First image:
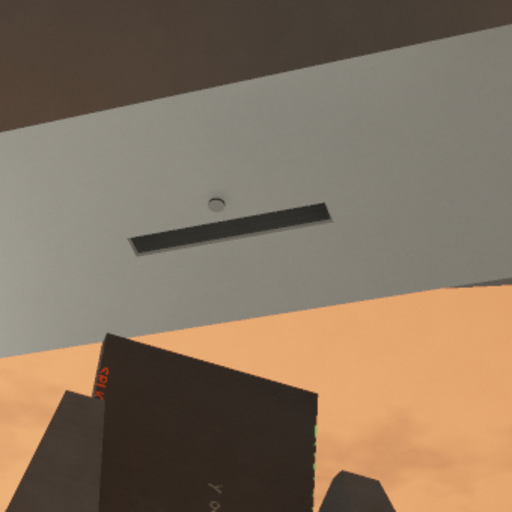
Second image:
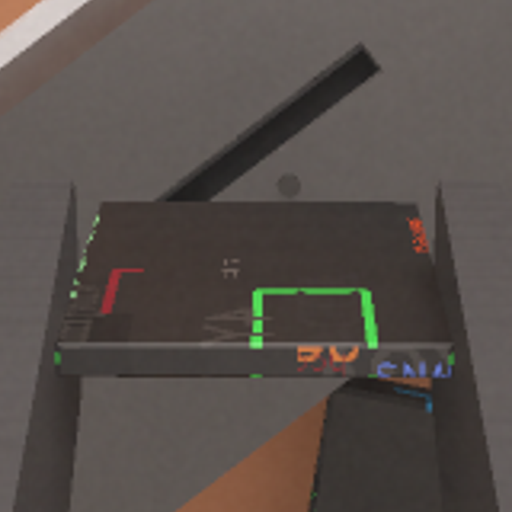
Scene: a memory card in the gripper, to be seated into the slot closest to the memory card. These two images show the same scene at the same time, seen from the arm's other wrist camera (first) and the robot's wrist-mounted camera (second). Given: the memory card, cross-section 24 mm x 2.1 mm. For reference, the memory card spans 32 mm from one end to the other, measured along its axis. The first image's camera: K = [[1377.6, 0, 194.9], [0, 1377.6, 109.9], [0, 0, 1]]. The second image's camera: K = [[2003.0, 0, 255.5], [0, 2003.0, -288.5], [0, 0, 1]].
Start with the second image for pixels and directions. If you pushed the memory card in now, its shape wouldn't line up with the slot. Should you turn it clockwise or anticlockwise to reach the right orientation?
Turn it anticlockwise.

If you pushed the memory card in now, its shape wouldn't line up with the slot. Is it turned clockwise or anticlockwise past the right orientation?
It's turned clockwise past it.
